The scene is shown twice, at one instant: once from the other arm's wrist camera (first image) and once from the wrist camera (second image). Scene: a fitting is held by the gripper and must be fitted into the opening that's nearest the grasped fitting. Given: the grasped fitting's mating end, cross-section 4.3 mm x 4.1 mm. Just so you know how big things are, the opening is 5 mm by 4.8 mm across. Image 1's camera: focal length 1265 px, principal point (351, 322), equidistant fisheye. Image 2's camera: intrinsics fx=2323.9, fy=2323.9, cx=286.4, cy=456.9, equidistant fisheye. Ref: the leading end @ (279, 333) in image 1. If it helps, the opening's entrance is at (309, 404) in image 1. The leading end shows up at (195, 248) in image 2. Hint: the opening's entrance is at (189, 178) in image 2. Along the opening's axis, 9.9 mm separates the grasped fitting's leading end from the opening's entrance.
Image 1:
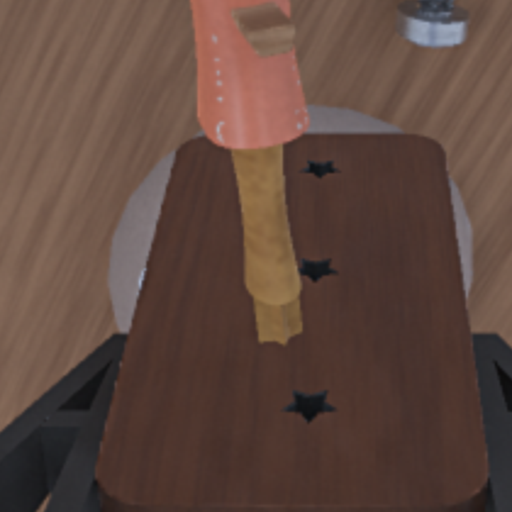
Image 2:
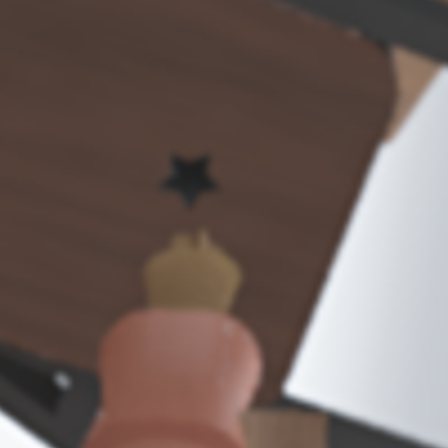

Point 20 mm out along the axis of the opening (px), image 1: (305, 231)
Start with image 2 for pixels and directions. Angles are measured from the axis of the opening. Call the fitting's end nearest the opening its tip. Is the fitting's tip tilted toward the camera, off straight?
Yes.
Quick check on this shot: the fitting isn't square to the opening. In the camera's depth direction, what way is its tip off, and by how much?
Toward the camera, 4°
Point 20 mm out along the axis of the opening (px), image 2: (182, 253)
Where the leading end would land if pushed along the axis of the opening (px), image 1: (282, 415)
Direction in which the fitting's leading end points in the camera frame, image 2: [0.02, -0.47, 0.88]
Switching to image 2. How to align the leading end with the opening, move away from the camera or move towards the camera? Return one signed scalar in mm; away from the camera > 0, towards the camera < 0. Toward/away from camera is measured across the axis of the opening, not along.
-3.0
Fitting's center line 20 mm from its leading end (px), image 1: (255, 142)
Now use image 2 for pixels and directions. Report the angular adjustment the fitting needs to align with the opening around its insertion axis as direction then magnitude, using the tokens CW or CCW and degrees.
CW 19
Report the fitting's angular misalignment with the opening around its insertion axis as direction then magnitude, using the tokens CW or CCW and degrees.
CCW 19
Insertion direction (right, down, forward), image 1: [0.00, 0.83, 0.56]
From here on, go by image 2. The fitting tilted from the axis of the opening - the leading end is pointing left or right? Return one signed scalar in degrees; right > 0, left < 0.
1
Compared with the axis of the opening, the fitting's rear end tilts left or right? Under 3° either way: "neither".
neither
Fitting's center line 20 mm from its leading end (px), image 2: (181, 350)
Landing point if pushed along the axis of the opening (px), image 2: (198, 211)
